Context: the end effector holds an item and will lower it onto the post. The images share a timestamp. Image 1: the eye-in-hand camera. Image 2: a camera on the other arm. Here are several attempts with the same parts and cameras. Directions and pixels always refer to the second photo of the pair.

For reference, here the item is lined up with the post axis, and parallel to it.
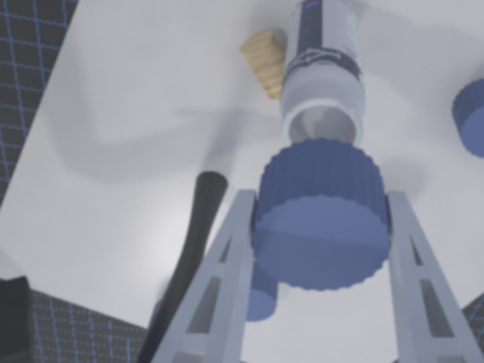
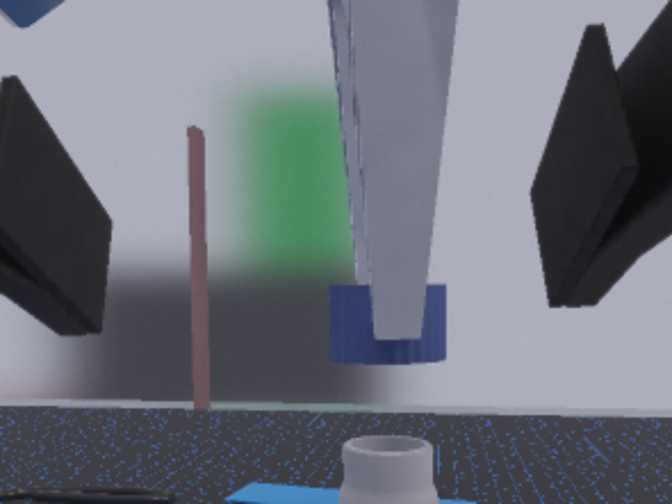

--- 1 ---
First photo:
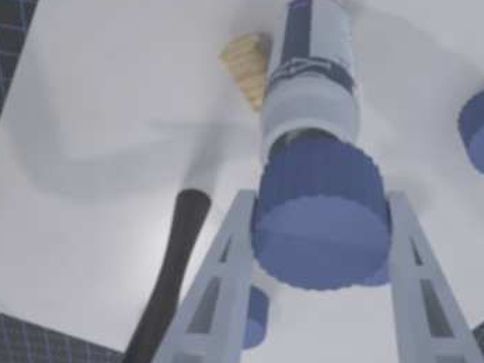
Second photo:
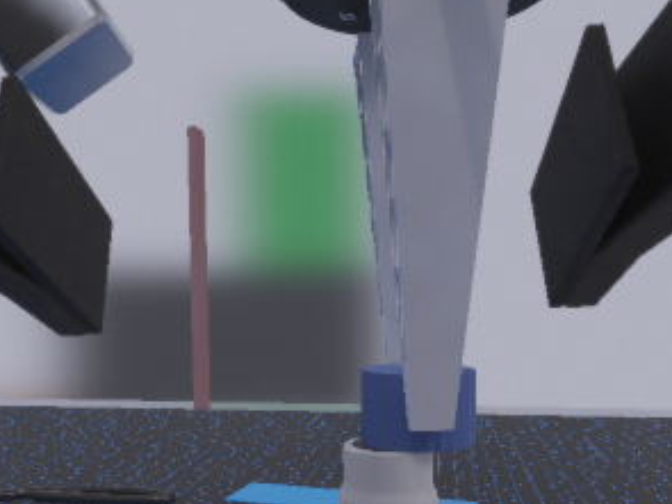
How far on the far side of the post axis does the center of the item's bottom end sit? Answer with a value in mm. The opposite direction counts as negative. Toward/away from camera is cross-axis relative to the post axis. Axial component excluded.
4.6
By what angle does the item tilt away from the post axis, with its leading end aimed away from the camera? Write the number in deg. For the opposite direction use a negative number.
-0.2

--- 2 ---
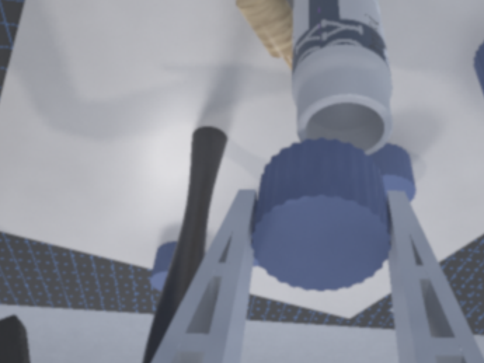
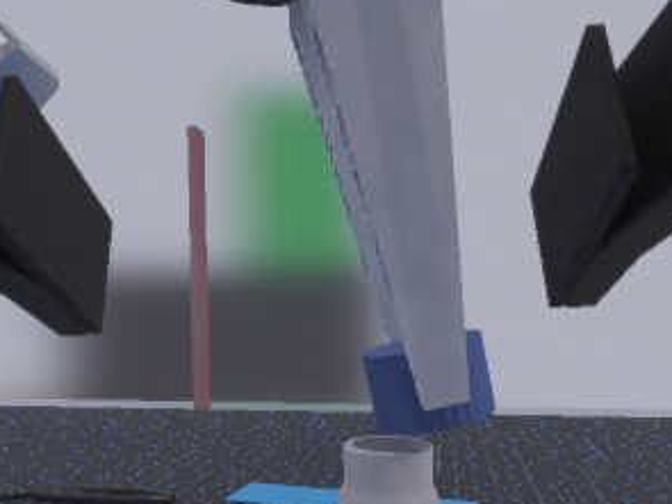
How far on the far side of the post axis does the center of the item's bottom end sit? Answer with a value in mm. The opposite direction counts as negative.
-4.1
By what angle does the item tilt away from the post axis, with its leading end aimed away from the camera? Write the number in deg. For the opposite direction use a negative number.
3.6

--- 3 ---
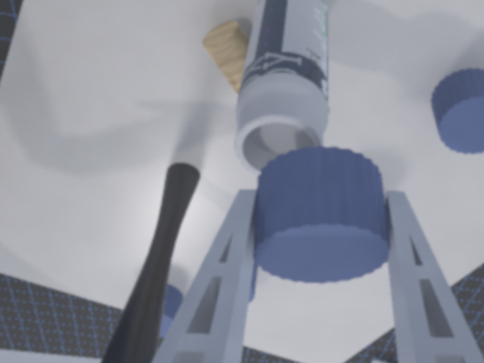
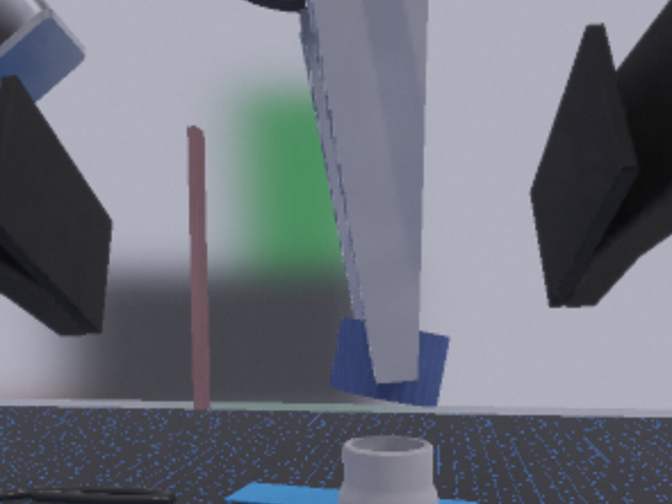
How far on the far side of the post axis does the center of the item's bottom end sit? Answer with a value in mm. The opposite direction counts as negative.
11.4
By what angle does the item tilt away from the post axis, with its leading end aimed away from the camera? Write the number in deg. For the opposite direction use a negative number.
-3.3

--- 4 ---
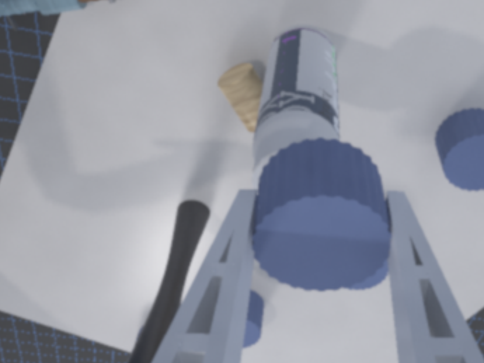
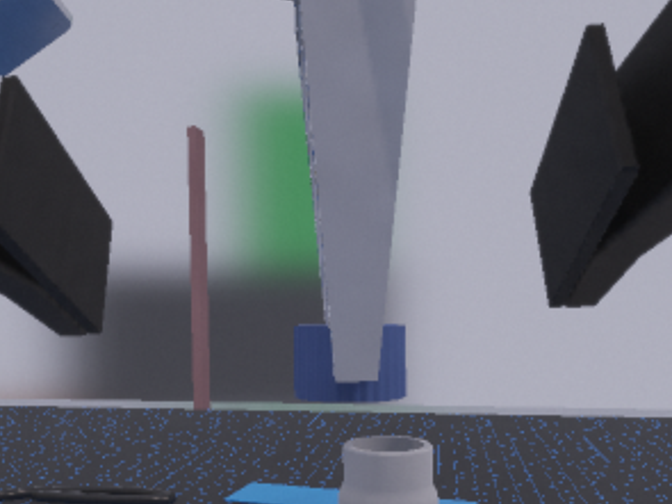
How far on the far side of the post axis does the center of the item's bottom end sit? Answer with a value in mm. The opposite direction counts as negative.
6.7
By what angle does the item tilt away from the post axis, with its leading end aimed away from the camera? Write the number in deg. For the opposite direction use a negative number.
-1.5

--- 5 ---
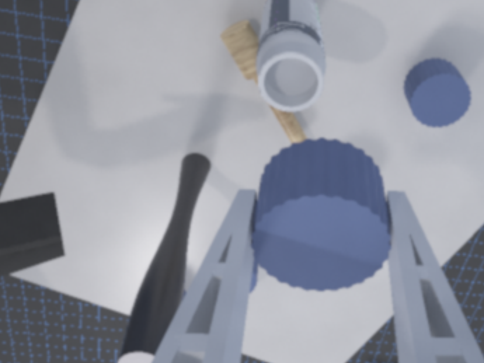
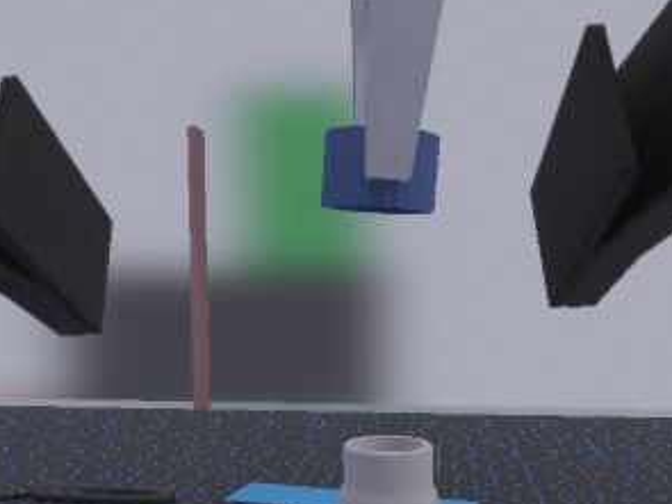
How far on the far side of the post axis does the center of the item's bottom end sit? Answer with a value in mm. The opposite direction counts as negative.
7.8
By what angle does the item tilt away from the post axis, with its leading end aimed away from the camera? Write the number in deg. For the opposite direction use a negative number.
2.9
